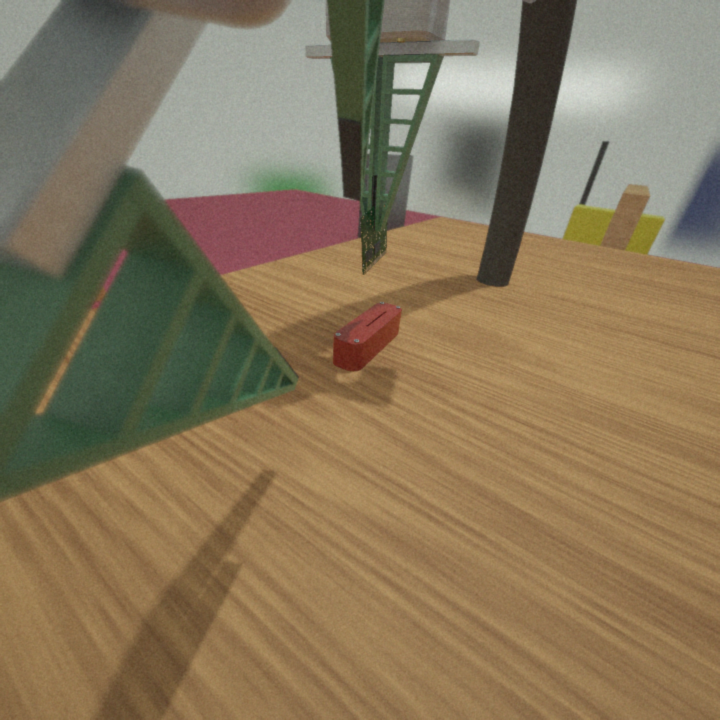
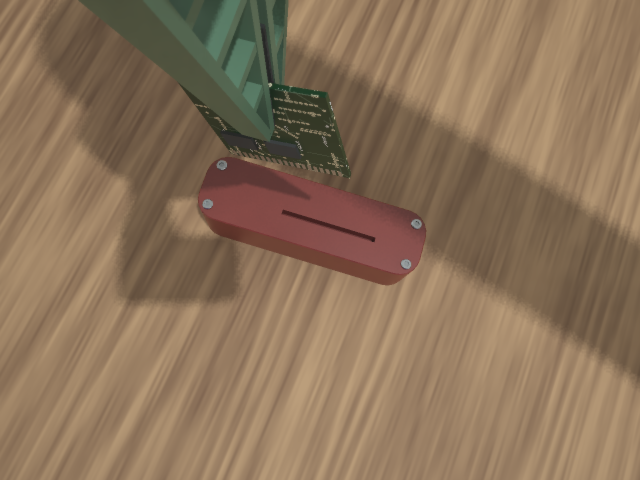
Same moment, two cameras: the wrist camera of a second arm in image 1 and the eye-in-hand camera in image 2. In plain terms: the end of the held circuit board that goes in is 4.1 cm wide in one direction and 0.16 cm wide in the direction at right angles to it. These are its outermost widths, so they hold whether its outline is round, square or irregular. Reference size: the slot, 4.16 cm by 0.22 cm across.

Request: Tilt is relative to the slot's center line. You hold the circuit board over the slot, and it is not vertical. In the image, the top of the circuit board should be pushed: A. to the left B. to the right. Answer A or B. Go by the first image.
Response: B
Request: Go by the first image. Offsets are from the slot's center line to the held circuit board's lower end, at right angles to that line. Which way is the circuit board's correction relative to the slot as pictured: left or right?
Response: Right
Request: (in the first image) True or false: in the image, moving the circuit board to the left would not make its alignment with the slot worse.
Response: False
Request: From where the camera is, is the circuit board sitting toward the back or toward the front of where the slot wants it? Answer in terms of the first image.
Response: front
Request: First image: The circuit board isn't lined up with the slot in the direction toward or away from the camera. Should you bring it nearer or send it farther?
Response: Farther
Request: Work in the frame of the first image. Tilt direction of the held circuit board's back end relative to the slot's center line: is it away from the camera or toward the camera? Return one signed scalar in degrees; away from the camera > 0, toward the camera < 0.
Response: -13
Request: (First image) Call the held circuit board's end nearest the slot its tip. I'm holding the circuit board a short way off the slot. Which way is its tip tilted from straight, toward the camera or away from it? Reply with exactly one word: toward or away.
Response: away
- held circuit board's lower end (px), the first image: [374, 263]
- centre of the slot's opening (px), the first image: [376, 318]
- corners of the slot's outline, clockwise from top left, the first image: [365, 326], [385, 311], [387, 311], [367, 326]
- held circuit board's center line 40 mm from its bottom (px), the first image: [374, 215]
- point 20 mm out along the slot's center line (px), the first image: [378, 299]
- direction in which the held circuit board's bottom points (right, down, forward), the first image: [0.03, 0.70, 0.71]
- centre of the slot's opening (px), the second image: [328, 225]
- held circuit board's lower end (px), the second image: [289, 163]
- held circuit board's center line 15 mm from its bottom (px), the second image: [278, 142]
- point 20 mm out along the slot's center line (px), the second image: [332, 212]
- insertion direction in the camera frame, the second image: [-0.07, 0.24, 0.97]
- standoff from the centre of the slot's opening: 58.6 mm
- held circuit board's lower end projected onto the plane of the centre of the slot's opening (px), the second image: [287, 215]
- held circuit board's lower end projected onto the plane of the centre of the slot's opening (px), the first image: [369, 325]
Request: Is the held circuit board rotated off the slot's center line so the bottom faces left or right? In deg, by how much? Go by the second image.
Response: right, 14°
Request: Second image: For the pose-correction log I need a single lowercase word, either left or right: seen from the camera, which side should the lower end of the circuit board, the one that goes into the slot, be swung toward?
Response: left
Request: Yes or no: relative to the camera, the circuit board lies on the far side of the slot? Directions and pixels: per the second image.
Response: Yes
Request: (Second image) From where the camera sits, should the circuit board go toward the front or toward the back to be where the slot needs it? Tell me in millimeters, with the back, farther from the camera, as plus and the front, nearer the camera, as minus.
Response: -1.4 mm
